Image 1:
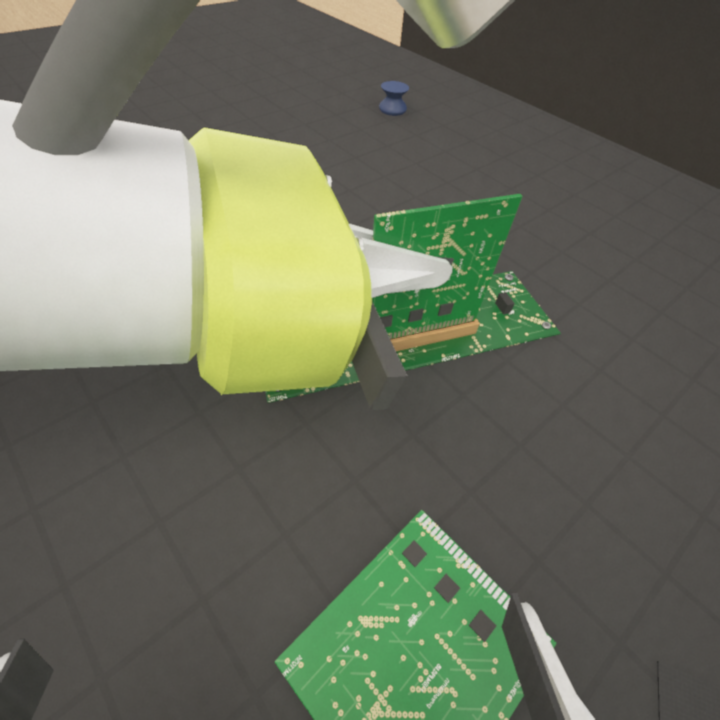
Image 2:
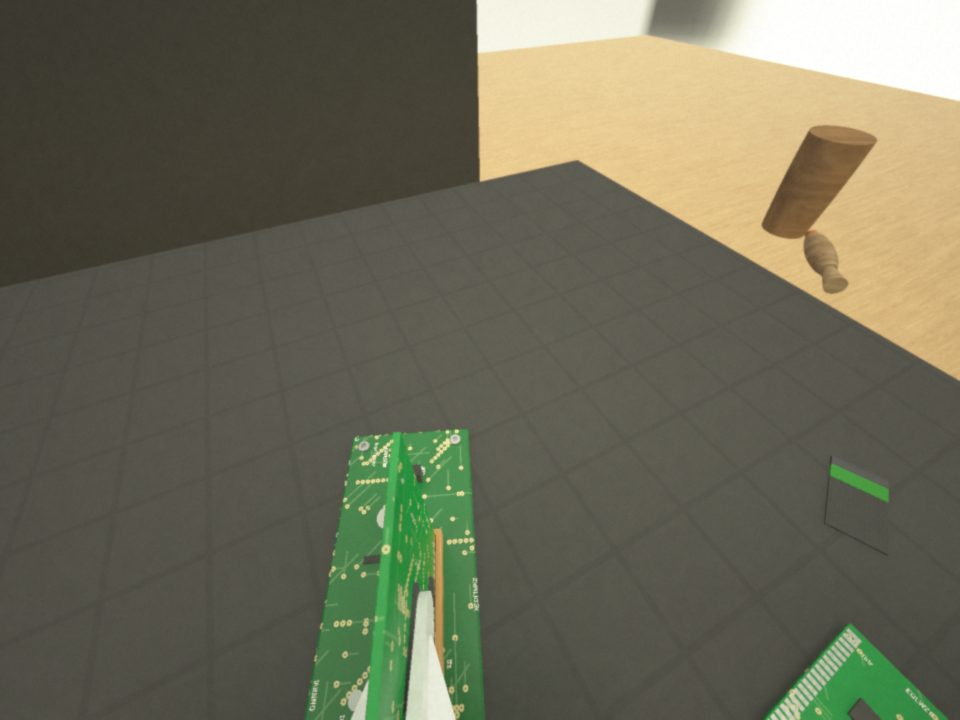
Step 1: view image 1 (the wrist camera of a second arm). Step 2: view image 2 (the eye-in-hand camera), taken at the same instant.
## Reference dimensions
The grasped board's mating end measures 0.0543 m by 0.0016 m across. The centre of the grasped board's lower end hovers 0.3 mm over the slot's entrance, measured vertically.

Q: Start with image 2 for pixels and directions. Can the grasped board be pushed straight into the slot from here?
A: Yes. It's lined up and straight, so guide it straight in.
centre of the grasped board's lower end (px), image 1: (420, 331)
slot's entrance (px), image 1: (420, 331)
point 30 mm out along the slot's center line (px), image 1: (433, 281)
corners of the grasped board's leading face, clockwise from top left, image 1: (365, 341), (472, 318), (473, 321), (366, 344)
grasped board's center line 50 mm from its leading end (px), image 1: (443, 239)
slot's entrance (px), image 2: (431, 639)
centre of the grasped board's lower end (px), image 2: (431, 638)
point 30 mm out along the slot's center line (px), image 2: (415, 624)
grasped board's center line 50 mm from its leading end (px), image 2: (399, 609)
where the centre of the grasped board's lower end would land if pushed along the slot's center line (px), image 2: (431, 639)
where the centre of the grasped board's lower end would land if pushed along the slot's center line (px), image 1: (420, 331)
